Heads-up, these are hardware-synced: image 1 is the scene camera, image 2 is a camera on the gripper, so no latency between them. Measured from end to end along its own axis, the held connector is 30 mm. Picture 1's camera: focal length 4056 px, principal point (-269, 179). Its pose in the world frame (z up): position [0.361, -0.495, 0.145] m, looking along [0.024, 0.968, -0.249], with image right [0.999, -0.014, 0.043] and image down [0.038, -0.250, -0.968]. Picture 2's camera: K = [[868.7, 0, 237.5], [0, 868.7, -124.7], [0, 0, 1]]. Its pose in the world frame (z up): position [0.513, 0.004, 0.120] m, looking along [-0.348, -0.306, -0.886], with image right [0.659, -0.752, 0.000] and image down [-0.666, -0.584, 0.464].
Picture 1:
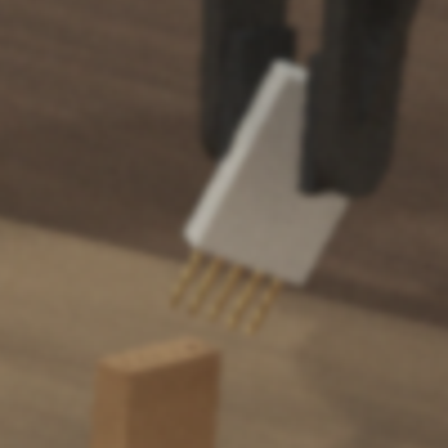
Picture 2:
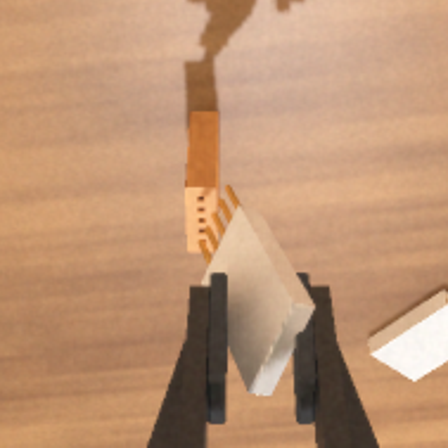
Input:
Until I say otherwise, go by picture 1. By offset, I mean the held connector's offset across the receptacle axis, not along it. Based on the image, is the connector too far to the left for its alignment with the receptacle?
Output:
No
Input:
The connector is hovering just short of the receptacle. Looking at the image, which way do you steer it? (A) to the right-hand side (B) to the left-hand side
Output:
B
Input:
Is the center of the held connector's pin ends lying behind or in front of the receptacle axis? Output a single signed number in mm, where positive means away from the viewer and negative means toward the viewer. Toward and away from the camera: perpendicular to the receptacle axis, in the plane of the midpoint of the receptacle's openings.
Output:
+2.7
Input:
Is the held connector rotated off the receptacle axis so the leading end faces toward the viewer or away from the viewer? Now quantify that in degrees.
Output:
away, 3 deg
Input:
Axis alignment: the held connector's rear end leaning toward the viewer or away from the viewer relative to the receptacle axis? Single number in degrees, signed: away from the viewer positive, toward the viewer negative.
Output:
-3
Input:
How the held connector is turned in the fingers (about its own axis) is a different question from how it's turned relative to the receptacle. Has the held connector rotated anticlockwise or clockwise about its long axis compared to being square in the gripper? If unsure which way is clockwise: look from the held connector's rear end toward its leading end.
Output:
clockwise
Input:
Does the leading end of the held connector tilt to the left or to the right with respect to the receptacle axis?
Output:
left
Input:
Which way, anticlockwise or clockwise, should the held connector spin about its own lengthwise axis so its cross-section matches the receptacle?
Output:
anticlockwise
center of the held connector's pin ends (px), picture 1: (210, 321)
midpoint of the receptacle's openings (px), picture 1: (159, 354)
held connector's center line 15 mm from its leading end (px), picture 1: (273, 205)
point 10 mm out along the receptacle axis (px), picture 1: (166, 266)
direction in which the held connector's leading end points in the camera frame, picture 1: [-0.42, 0.85, 0.32]
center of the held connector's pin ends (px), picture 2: (214, 214)
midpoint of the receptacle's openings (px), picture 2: (201, 220)
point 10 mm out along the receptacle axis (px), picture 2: (199, 272)
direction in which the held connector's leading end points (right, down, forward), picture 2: [-0.32, -0.24, 0.92]
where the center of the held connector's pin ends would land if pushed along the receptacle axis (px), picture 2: (214, 197)
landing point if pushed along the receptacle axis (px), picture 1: (208, 351)
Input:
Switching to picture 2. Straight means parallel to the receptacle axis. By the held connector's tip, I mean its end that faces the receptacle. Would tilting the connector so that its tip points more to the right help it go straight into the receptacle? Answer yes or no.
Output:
yes
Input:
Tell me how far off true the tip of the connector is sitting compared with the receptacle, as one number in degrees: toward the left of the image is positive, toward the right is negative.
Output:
18°
